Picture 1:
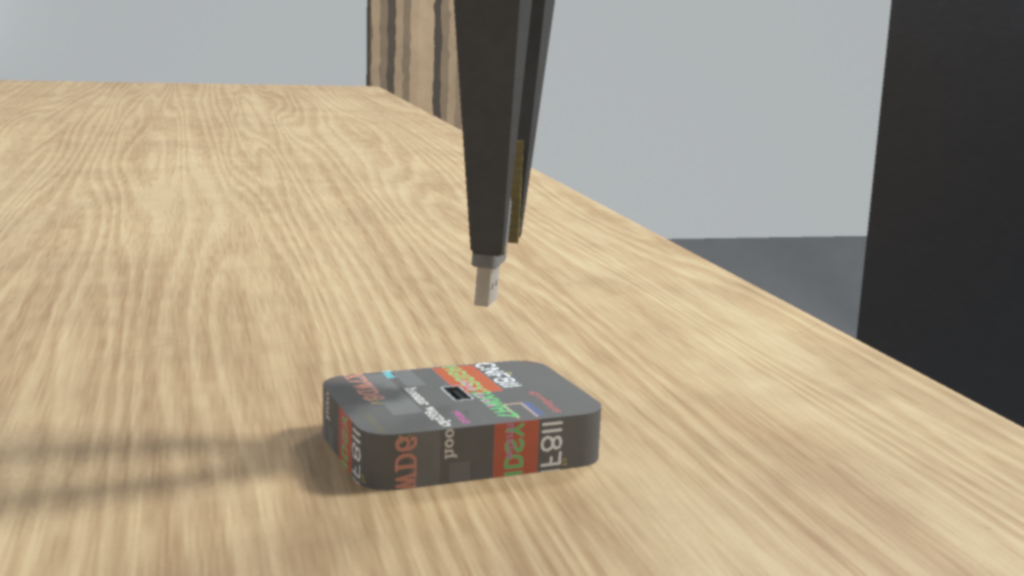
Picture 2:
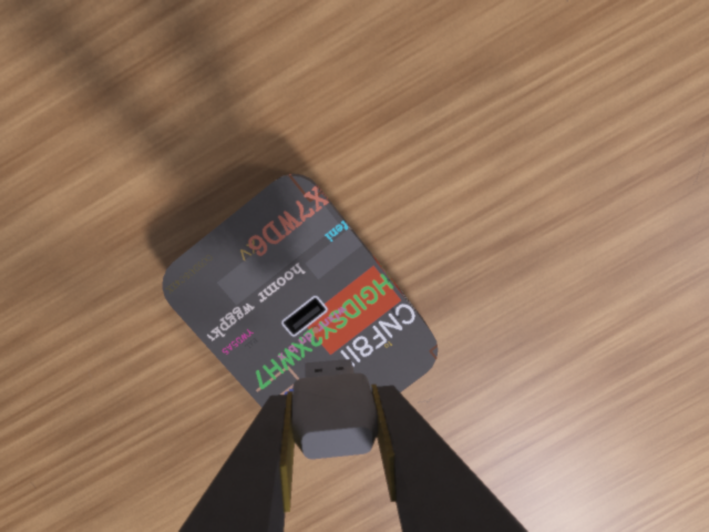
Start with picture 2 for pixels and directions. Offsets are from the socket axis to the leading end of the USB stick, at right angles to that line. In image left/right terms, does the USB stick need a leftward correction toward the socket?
Yes

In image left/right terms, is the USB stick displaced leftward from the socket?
No

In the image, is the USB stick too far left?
No

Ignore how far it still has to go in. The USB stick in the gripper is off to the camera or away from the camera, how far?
Away from the camera, 5.9 mm.

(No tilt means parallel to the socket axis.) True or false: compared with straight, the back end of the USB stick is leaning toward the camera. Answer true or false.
false

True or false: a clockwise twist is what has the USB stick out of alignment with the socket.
True

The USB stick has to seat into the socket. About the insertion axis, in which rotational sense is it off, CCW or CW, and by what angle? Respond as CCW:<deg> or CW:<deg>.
CW:35

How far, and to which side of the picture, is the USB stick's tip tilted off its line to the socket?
2° to the left
